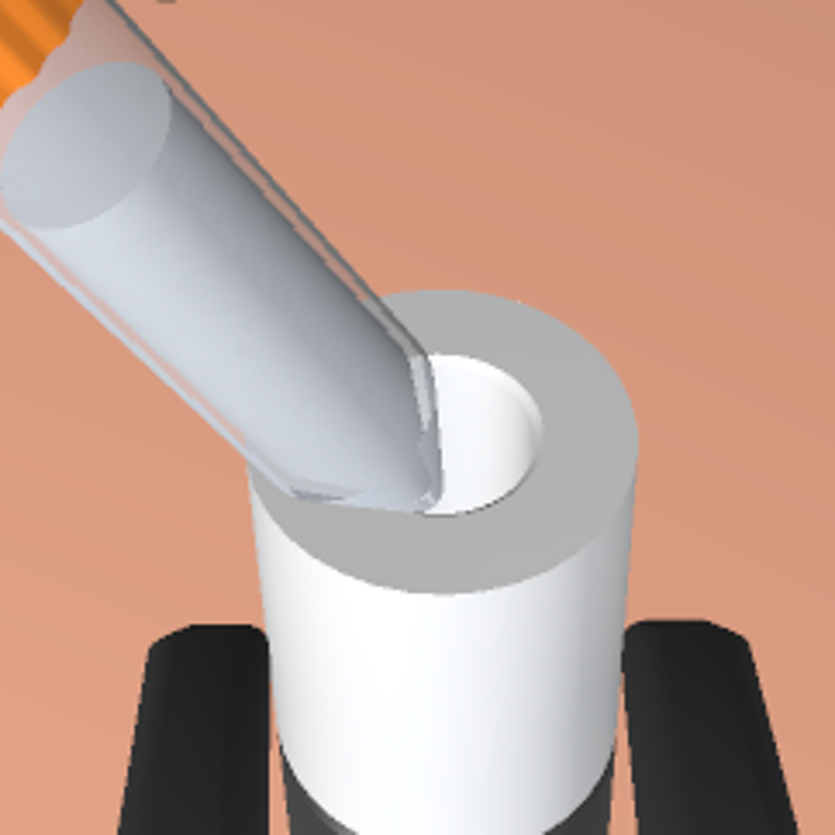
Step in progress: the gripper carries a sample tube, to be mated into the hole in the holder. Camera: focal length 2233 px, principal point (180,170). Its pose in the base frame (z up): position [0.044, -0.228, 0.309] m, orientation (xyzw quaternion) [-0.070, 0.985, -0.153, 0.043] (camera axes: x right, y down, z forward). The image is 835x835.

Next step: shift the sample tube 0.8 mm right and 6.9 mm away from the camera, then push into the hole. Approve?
Not yet. Tilt the sample tube's back end 24.6° right and 8.5° away from the camera, pivoting on its tip. Then make that move, and push it straight in.

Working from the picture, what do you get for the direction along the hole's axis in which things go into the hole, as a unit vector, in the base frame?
[-0.11, 0.46, -0.88]

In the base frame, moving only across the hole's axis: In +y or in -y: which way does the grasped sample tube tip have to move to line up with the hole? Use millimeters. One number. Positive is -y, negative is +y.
6.2

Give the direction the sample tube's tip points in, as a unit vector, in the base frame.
[-0.49, 0.24, -0.84]
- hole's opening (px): (439,432)
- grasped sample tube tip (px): (422,491)
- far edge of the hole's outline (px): (437,360)
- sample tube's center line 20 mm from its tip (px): (194,257)
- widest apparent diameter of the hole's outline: 190 px
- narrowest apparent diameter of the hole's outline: 147 px
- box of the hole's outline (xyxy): [345, 361, 534, 508]
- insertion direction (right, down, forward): [0.09, 0.72, 0.69]
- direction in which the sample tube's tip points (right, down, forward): [0.51, 0.54, 0.67]
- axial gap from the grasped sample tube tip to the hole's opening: 4.4 mm
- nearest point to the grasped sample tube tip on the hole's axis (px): (437,372)
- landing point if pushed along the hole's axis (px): (423,550)
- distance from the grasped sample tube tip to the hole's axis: 6.9 mm
